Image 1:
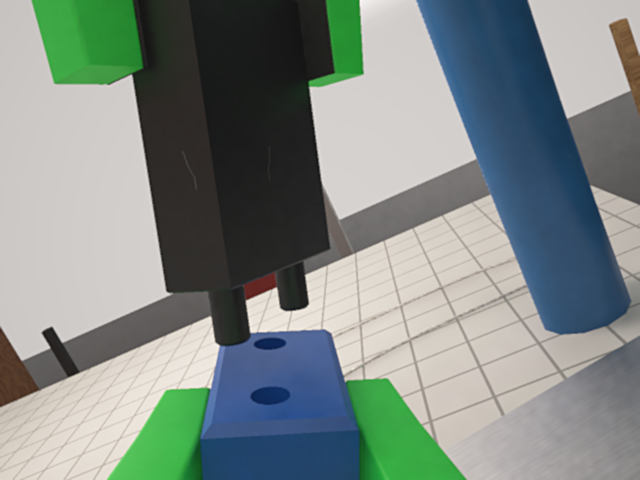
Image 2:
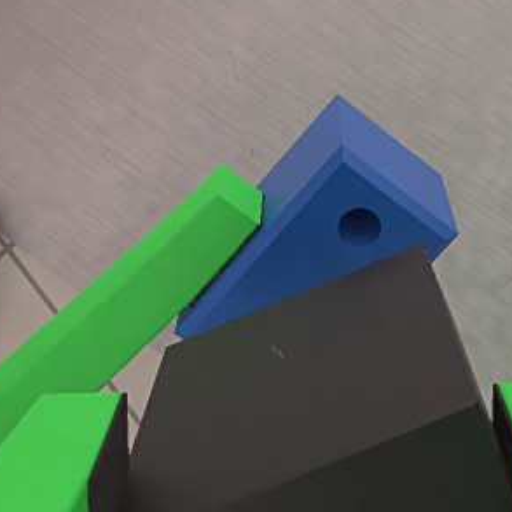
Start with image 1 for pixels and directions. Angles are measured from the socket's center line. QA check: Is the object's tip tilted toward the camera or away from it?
The tip is tilted 7° toward the camera.
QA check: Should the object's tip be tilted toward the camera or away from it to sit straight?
The tip should be tilted 7° away from the camera.
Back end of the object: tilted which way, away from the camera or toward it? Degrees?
Away from the camera, 7°
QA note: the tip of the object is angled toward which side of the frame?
Right
